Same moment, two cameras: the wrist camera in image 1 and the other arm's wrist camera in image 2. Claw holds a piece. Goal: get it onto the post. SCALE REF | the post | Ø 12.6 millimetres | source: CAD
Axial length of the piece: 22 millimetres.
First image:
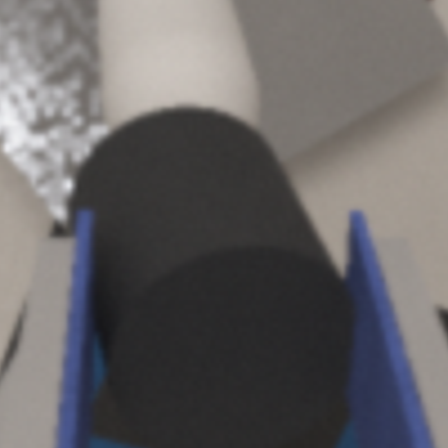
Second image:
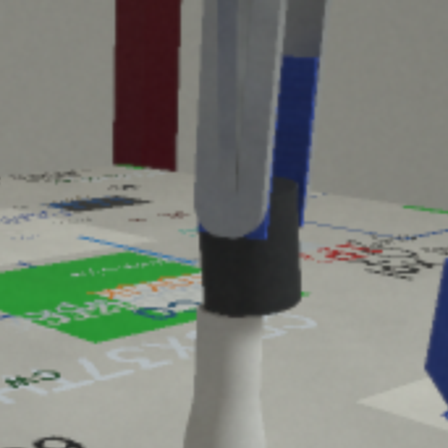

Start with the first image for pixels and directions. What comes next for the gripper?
Swing the piece's rear end 7 deg to the left and 4 deg toward the viewer, pivoting on its leading end. Shift the piece 0.0018 m to the right and 0.0037 m away from the viewer. Then guide it straight on.
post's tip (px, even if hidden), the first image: (202, 233)
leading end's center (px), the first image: (176, 204)
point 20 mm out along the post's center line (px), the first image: (223, 359)
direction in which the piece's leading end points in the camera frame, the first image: [-0.17, -0.50, 0.85]
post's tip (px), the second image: (230, 307)
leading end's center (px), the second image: (252, 300)
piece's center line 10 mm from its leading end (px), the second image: (249, 250)
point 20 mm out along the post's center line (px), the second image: (234, 204)
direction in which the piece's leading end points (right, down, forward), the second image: [0.12, 0.95, 0.29]
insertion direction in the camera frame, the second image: [0.00, 0.98, 0.22]
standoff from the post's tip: 0.0014 m
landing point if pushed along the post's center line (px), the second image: (251, 307)
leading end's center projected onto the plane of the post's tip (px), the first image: (175, 197)
